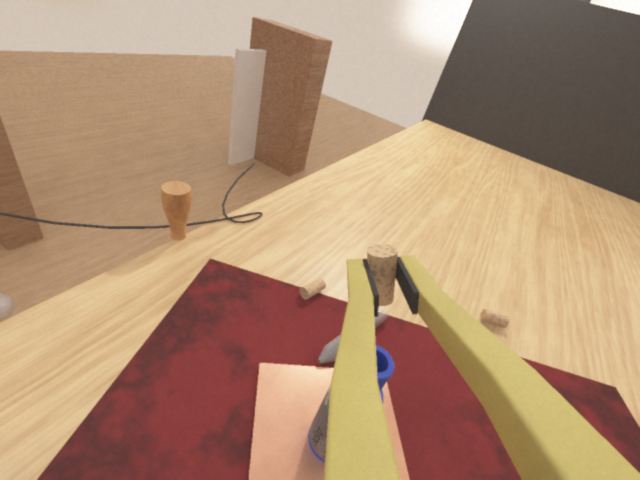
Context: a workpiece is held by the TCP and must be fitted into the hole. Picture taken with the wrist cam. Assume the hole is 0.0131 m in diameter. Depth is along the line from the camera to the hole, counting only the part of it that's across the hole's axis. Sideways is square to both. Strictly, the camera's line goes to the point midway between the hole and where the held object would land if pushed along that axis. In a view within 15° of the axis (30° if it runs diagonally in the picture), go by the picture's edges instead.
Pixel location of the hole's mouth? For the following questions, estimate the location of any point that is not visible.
(376, 360)

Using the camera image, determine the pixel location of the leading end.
(380, 298)

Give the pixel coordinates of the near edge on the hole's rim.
(371, 369)

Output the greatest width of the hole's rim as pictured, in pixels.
27 px

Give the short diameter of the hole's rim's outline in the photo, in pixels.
20 px

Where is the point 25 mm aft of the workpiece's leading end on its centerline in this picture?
(382, 251)

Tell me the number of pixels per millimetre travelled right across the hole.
2.1

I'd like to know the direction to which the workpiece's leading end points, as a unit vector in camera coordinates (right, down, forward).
[0.06, 0.91, 0.41]

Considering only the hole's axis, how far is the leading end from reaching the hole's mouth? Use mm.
34.0 mm

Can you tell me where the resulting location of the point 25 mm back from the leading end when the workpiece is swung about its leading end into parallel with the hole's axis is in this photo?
(400, 259)

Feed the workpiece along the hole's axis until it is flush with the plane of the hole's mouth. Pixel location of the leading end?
(359, 341)

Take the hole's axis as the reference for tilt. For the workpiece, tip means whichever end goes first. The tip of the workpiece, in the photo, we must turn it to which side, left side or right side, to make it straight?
left

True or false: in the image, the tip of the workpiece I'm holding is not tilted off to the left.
True

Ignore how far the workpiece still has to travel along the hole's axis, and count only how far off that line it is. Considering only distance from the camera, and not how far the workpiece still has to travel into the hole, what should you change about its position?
Move it closer to the camera

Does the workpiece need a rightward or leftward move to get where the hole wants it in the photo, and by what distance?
Rightward, 12.2 mm

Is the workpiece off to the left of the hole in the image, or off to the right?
It's off to the left.
